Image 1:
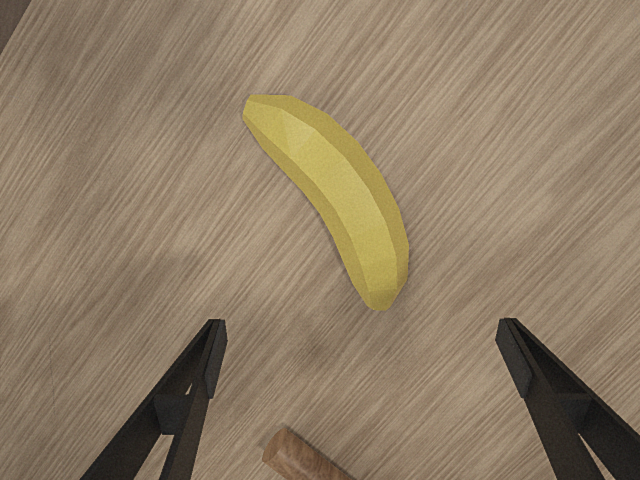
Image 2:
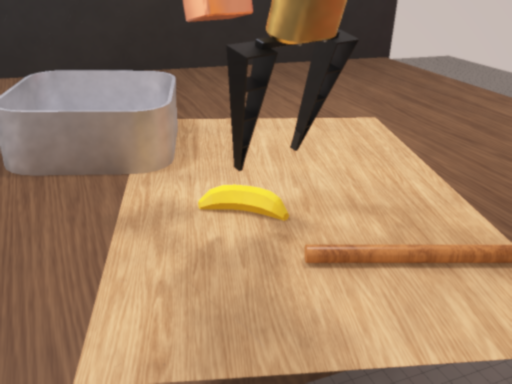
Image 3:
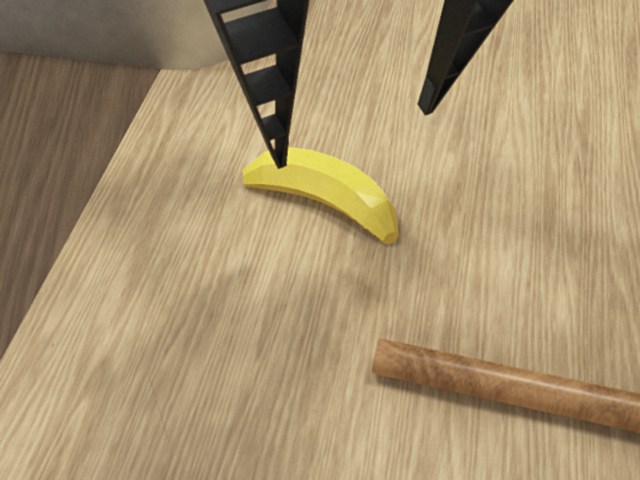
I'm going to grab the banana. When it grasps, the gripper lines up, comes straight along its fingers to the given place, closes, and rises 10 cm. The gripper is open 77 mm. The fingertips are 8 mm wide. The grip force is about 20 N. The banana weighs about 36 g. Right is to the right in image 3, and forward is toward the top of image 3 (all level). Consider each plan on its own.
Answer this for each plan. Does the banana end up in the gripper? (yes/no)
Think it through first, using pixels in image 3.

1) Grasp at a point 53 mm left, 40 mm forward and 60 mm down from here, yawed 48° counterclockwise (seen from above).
Open fingertips: (240, 216) and (281, 128)
Their height above the table: 8 mm
Way in: clear.
The fingers overlap it by 14 mm from their tips.
Width at the pads: 22 mm
Once gripped, the pads press on it about 15° from head-on.
Weight: about 36 g
Center of mass: (325, 184)
The pads can hold that.
Answer: yes

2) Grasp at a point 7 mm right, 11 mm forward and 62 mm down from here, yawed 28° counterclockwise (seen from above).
Open fingertips: (327, 247) and (402, 165)
Their height above the table: 6 mm
Way in: clear.
The fingers overlap it by 16 mm from their tips.
Width at the pads: 26 mm
Once gripped, the pads press on it about 5° from head-on.
Weight: about 36 g
Center of mass: (325, 184)
The pads can hold that.
Answer: yes
